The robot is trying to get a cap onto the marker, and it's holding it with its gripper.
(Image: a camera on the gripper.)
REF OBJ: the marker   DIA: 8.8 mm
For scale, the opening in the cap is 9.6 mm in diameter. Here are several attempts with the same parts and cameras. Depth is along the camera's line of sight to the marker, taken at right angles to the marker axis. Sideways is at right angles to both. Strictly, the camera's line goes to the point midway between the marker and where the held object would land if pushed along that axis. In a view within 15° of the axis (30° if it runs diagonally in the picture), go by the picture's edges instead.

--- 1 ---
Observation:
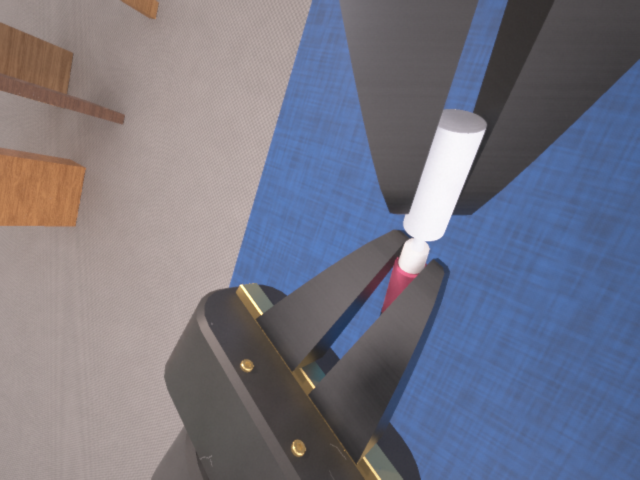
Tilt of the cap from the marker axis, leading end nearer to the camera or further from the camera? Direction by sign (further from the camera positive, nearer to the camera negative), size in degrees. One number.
0

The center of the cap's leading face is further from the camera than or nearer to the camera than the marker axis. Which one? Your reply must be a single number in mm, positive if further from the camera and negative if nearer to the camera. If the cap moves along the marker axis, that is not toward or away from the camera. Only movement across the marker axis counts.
0
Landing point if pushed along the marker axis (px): (420, 234)
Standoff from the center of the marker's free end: 3 mm

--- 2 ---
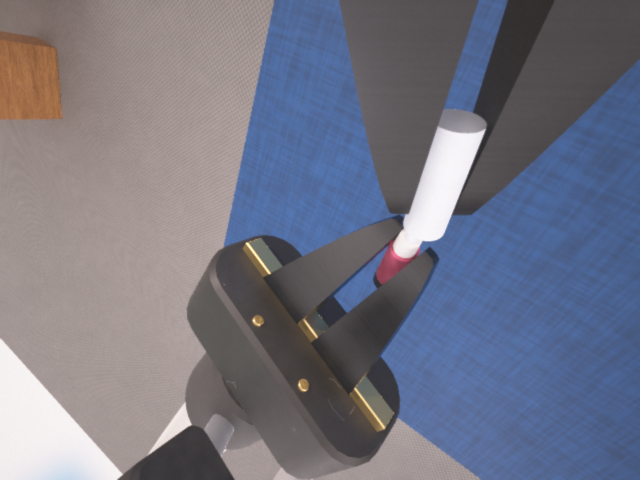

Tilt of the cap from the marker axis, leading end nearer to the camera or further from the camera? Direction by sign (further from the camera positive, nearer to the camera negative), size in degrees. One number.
-16

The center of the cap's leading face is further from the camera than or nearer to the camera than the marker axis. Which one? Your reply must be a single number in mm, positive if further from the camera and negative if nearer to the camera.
-2
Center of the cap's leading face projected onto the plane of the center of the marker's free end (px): (416, 237)
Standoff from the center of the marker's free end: 8 mm

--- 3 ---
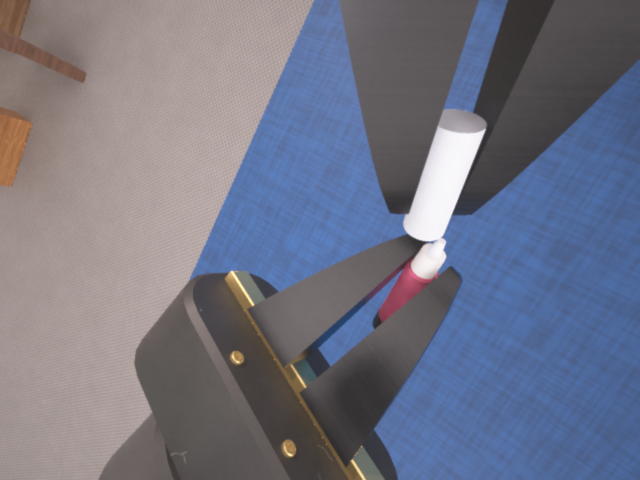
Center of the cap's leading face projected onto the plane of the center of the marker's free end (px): (419, 233)
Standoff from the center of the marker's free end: 3 mm

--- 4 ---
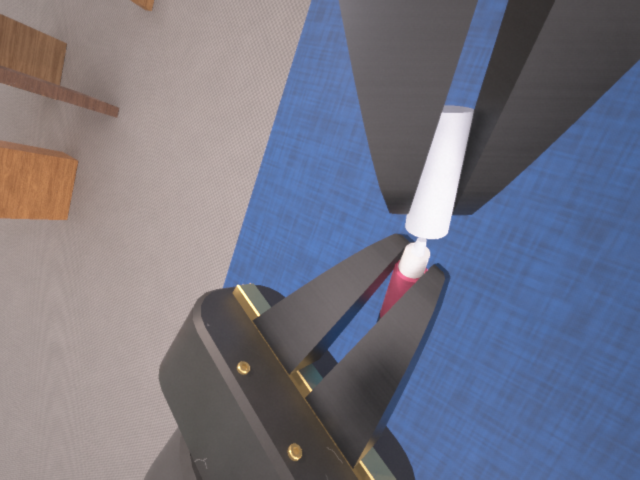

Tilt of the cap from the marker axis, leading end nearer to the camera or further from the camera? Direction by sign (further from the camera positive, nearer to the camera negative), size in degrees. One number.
-13

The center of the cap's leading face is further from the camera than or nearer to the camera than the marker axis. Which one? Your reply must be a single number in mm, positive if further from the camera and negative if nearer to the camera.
0
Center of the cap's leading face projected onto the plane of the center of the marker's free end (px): (422, 239)
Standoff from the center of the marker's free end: 5 mm

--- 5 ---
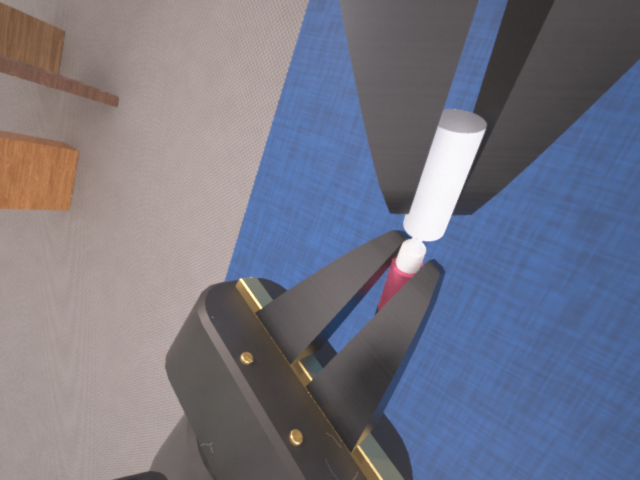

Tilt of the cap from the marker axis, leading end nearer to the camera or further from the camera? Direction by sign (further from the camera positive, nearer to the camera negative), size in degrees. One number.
-1

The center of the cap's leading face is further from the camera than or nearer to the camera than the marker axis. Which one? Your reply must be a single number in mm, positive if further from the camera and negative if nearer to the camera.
-1
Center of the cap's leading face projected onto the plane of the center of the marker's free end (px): (418, 240)
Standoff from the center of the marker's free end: 6 mm

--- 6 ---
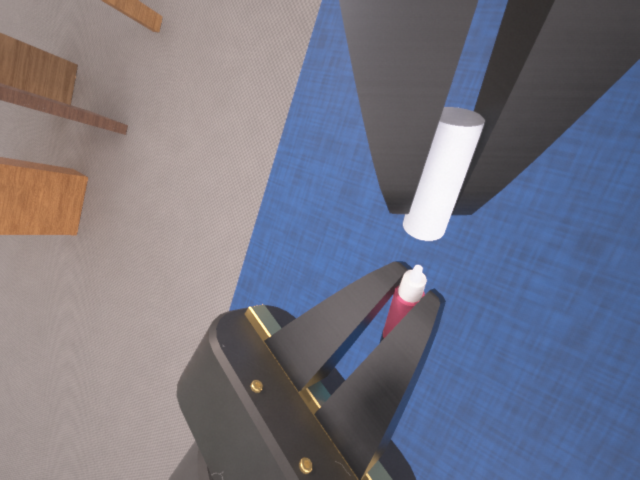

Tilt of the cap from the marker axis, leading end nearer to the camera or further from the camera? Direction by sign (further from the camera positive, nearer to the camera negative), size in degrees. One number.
-3
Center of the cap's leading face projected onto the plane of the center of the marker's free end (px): (410, 266)
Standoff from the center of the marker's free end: 18 mm

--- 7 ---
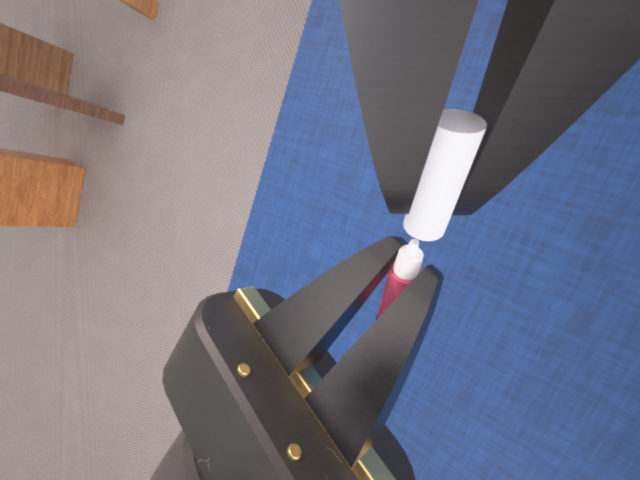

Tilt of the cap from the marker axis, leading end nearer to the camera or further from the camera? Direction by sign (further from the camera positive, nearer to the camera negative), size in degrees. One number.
0

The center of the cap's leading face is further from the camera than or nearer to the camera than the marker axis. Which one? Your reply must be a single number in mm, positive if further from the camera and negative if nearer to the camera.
1
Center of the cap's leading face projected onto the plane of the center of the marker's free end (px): (419, 240)
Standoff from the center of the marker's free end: 6 mm

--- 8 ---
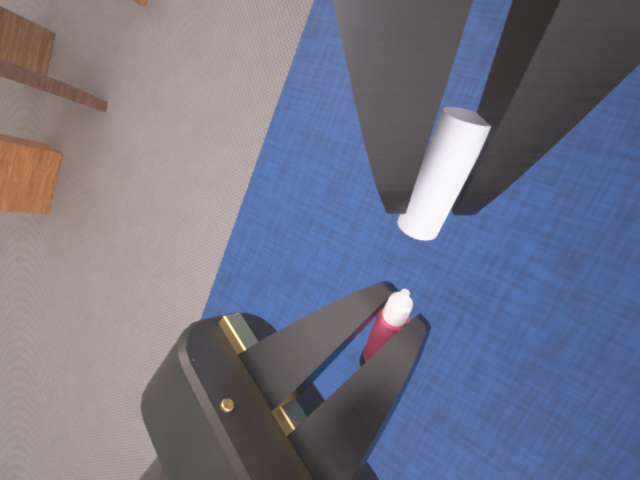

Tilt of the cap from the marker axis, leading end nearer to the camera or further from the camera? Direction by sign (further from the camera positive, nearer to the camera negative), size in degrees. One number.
-8

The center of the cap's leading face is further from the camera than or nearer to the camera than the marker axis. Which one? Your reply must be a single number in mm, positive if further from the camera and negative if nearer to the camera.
9
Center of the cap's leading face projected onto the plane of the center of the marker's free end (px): (400, 267)
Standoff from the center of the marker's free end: 19 mm
